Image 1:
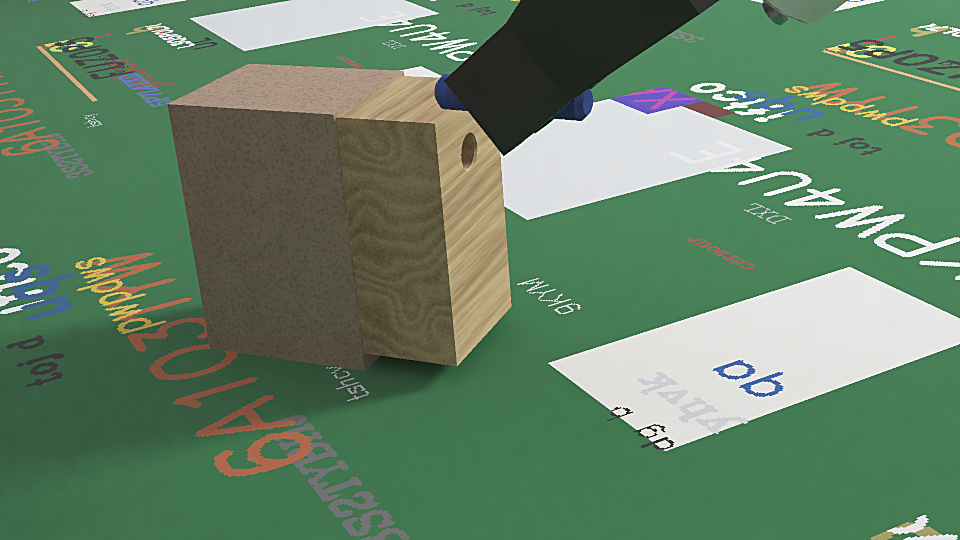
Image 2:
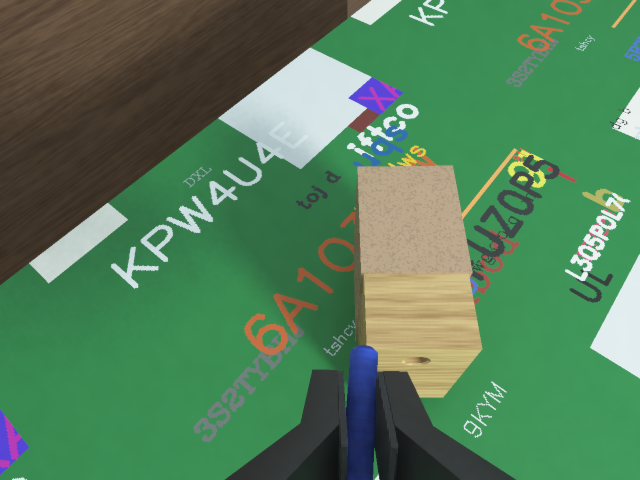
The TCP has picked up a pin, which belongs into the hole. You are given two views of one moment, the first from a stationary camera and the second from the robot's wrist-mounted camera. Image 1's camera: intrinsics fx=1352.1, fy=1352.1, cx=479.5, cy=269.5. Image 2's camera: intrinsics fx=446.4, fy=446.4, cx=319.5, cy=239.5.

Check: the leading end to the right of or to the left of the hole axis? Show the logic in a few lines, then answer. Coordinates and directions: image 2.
Leading end at x=364, y=348, hole at x=416, y=361
Gap along the axis ≈ 2.4 mm
Pushed straight in, it lands at x=364, y=339
Its miss has a component of 50.2 px left
Scale that way ≈ 3.57 px/mm
Offset = 50.2 / 3.57 = 14.1 mm
Answer: Left
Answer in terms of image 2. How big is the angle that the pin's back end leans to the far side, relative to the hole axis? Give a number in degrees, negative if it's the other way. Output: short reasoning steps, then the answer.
Leading end at x=364, y=348
30 mm back along its center line: x=357, y=476
If it were straight, that would be at x=369, y=476
The difference has a component of 0.2 px to the near side
At about 0.51 px/mm, that's 0.2 / 0.51 = 0.4 mm
Its back end leans asin(0.4 / 30) = 1° that way, so its leading end points to the far side
Answer: -1
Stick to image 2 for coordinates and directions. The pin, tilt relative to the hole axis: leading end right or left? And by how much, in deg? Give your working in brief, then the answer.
Leading end at x=364, y=348
30 mm back along its center line: x=357, y=476
If it were straight, that would be at x=369, y=476
The difference has a component of 11.8 px left
At about 4.41 px/mm, that's 11.8 / 4.41 = 2.7 mm
Its back end leans asin(2.7 / 30) = 5° that way, so its leading end points right
Answer: 5° right
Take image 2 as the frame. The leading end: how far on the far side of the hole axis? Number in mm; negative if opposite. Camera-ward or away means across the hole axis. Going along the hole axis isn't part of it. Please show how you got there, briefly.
Image 2: leading end at x=364, y=348, hole at x=416, y=361
Image 1: leading end at x=440, y=90, hole at x=469, y=151
Let g be the gap along the axis, d the offset away from image 2's camera, and s the offset to the right in image 2
s ≈ -14.1 mm
In image 2 it looks -3.9 mm out along the axis: 0.96 g + 0.29 d + 0.02 s = -3.9
In image 1 it looks -11.9 mm across the axis (down is positive): 0.89 d - 0.46 s = -11.9
Solving: g = 2.5 mm, d = -20.7 mm
Answer: -20.7
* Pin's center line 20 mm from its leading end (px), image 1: x=527, y=97
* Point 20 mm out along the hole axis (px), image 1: x=554, y=158
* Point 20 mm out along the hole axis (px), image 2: x=423, y=433
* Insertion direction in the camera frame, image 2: [0.02, -0.85, 0.53]
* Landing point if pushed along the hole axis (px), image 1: x=429, y=90
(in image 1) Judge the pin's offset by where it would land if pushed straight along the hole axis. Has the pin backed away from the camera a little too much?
No
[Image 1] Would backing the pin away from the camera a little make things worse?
No
